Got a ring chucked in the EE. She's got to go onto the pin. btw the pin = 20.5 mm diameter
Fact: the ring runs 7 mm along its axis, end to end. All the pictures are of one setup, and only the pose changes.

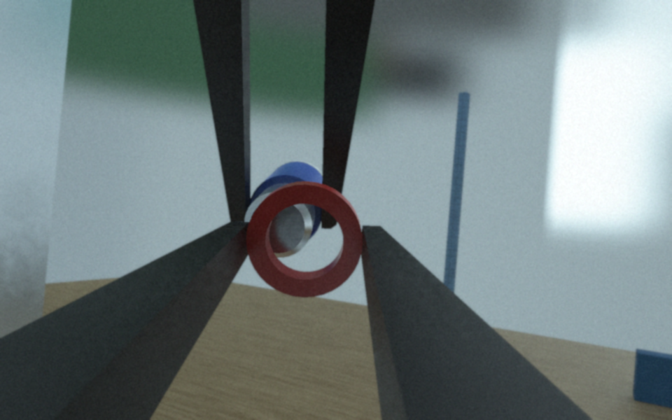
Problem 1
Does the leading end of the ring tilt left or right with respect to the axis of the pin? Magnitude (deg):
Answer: 0.1° left
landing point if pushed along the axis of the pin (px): (306, 233)

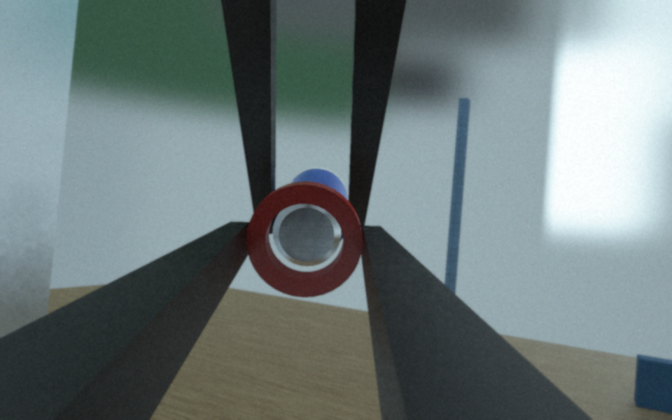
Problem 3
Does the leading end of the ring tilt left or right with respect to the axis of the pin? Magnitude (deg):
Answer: 0.0°
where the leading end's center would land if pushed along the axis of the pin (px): (306, 235)

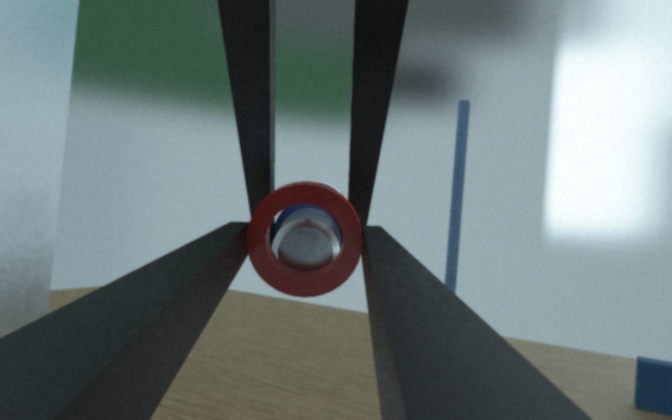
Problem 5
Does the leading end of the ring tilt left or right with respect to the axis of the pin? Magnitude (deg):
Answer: 0.0°
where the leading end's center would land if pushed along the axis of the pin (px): (306, 235)
